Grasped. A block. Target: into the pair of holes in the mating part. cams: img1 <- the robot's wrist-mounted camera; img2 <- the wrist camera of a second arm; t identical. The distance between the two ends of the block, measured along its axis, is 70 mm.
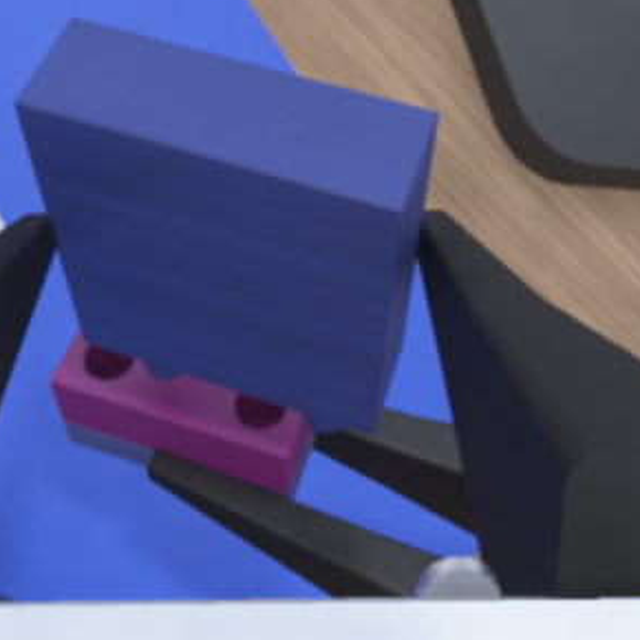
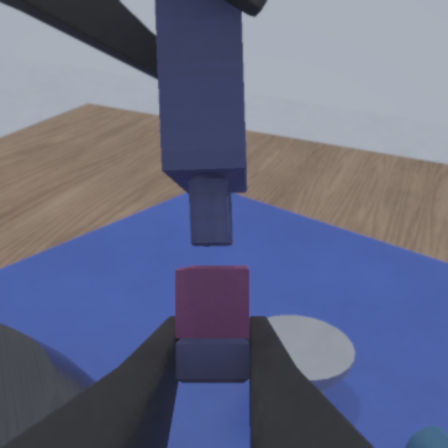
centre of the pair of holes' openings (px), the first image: [182, 380]
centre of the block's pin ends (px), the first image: [245, 387]
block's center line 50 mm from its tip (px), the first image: [233, 208]
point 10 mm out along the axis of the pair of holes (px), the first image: [178, 349]
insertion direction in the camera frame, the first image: [0.00, 0.64, 0.77]
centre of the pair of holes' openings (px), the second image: [217, 266]
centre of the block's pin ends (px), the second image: [214, 246]
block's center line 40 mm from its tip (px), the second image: [207, 59]
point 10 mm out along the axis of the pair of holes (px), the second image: [216, 224]
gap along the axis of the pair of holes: 4.7 mm
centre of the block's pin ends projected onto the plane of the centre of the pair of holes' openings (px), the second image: [214, 267]
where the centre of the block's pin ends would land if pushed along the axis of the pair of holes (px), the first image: [246, 400]
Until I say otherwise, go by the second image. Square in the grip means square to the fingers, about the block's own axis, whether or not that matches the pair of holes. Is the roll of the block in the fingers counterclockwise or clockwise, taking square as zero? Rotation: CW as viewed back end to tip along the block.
clockwise
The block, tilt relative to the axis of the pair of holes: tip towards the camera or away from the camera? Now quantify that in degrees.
away, 1°
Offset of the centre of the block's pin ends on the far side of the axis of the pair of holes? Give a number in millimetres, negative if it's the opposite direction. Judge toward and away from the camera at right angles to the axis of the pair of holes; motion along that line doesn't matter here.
-11.7
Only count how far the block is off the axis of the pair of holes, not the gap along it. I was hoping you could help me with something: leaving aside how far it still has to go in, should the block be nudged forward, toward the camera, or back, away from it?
back
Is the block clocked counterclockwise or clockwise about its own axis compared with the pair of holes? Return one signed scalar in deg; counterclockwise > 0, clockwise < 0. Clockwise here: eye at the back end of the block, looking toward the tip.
0
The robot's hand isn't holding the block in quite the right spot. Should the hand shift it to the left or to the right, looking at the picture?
It should shift it to the right.
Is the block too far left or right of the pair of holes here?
left
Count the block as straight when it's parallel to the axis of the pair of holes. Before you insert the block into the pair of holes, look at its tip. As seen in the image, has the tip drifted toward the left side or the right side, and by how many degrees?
The right side, 2 degrees
